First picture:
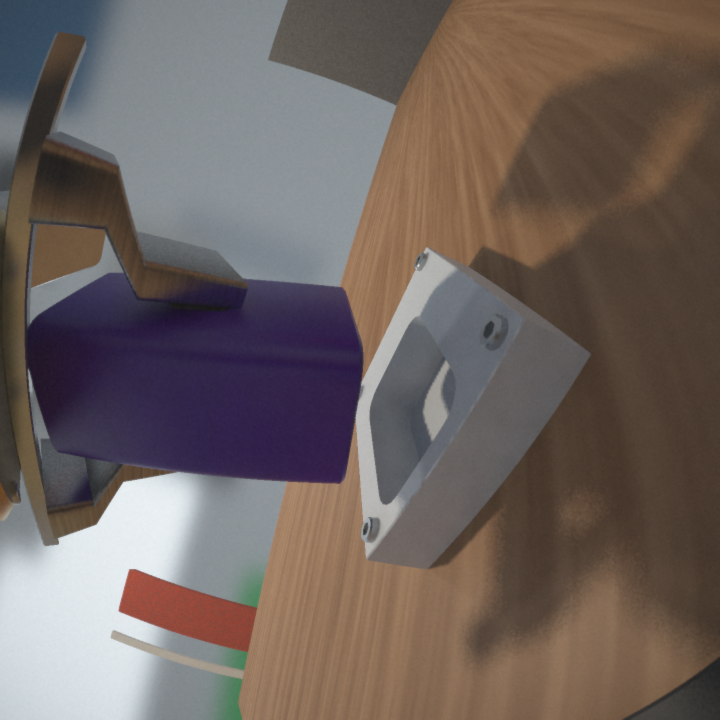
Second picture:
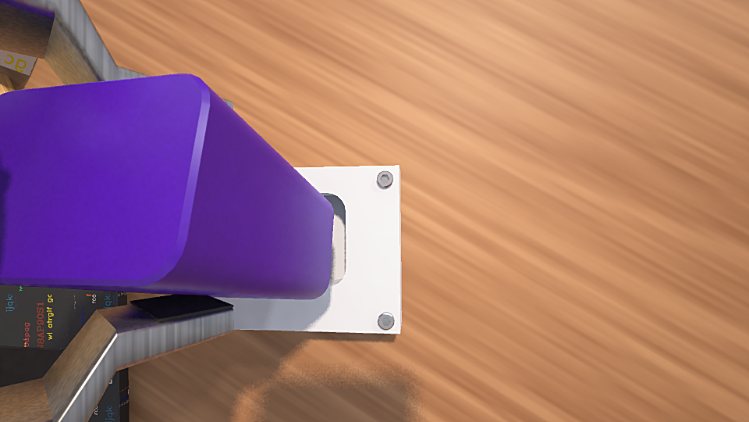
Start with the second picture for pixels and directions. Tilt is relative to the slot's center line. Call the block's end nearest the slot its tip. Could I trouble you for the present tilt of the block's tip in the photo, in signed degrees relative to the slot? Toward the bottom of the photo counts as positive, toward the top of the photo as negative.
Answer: +15°

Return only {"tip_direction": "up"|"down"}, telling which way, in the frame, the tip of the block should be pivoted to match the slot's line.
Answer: {"tip_direction": "up"}

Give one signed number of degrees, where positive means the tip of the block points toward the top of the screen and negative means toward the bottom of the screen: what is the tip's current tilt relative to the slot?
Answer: -15

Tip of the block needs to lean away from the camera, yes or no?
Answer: Yes

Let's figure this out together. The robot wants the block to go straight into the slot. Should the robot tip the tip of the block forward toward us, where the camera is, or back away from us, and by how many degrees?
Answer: Back away from us, 2 degrees.

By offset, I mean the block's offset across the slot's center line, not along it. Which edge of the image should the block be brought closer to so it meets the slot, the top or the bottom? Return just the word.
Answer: top
